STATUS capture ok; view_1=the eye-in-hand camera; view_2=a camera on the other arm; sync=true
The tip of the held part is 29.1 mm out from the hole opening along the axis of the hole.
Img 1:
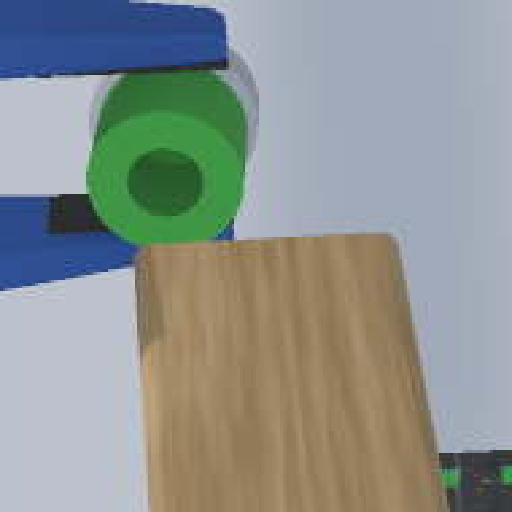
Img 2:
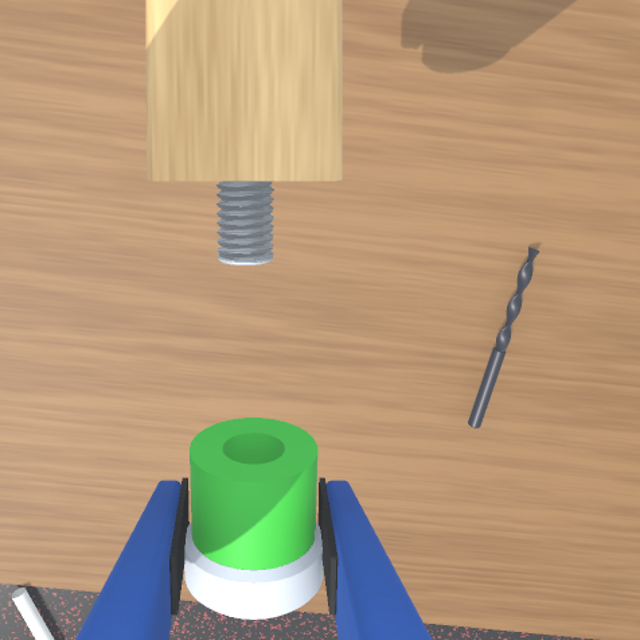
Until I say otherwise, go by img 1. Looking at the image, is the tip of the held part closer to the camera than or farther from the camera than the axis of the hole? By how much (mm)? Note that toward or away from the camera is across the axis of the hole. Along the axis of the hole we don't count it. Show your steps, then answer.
Img 1: leading end at (260, 281), hole at (165, 182)
Img 2: leading end at (245, 259), hole at (253, 447)
Let g be the gap along the axis, d the offset away from img 1's camera, and s the offset to the right in img 1
s ≈ 13.6 mm
In img 1 it looks 10.5 mm out along the axis: 0.47 g + 0.88 d - 0.05 s = 10.5
In img 2 it looks 32.2 mm out along the axis: 0.87 g - 0.06 d + 0.49 s = 32.2
Solving: g = 29.2 mm, d = -2.9 mm
Answer: 2.9 mm closer
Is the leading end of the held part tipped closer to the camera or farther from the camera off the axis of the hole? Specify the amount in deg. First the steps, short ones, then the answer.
If it were straight, the held part would be seen about 31° from end-on
It's seen about 31° from end-on
Its tail end leans 31 - 31 = 0°
Answer: 0°
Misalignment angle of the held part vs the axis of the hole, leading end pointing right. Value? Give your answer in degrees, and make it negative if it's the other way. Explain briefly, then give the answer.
Leading end at (260, 281)
30 mm back along its center line: (277, 419)
If it were straight, that would be at (254, 420)
The difference has a component of 22.8 px right
At about 9.01 px/mm, that's 22.8 / 9.01 = 2.5 mm
Its tail end leans asin(2.5 / 30) = 5° that way, so its leading end points left
Answer: -5
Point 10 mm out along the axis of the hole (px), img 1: (160, 217)
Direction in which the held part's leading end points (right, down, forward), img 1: [-0.10, -0.50, 0.86]
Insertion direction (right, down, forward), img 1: [-0.01, -0.51, 0.86]
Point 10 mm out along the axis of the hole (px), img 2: (253, 395)
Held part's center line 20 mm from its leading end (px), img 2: (245, 142)
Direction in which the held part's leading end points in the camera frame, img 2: [0.00, 0.96, 0.28]
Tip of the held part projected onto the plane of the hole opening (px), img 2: (245, 410)
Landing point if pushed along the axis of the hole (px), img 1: (265, 173)
